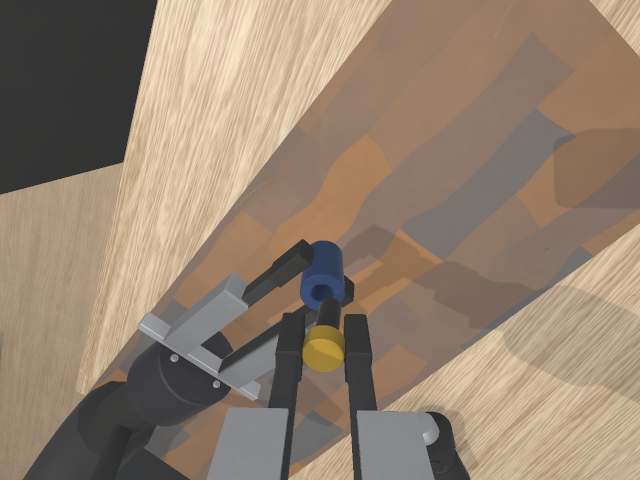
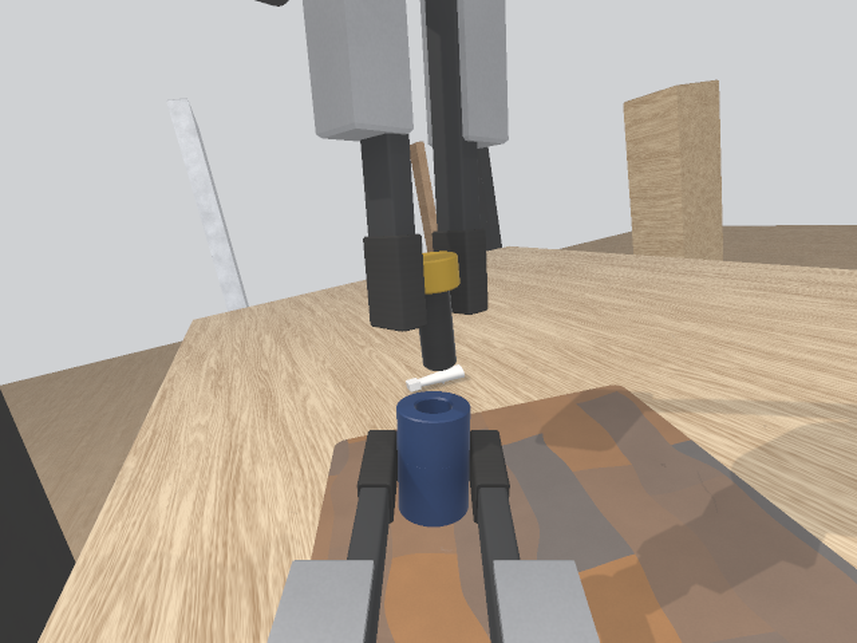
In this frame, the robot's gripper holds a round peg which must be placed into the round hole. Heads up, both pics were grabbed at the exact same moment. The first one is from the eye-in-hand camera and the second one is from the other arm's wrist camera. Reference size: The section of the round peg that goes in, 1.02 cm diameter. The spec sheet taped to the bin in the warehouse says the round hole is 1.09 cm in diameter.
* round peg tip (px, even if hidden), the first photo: (330, 305)
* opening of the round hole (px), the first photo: (322, 293)
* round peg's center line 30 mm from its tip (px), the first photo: (323, 350)
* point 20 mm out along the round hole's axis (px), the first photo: (321, 320)
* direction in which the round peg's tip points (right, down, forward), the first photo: [0.11, -0.43, 0.89]
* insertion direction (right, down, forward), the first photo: [0.02, -0.48, 0.87]
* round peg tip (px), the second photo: (440, 366)
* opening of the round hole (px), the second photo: (433, 405)
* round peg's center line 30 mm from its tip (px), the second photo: (429, 268)
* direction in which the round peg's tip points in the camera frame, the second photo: [0.11, 0.95, 0.29]
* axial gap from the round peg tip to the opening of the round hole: 11 mm
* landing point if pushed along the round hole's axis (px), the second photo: (440, 399)
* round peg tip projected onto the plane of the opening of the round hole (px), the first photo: (330, 291)
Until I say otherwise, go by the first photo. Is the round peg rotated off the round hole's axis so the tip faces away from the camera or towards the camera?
away
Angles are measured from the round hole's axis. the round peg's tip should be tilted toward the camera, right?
yes
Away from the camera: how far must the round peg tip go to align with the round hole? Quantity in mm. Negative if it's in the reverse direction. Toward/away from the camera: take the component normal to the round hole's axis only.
1
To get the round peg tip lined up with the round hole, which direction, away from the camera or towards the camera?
away
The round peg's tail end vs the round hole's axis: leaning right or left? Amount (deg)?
left, 6°
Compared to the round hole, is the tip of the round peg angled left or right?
Right.
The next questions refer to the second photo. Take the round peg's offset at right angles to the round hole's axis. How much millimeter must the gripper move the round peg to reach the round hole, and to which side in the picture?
2 mm to the left
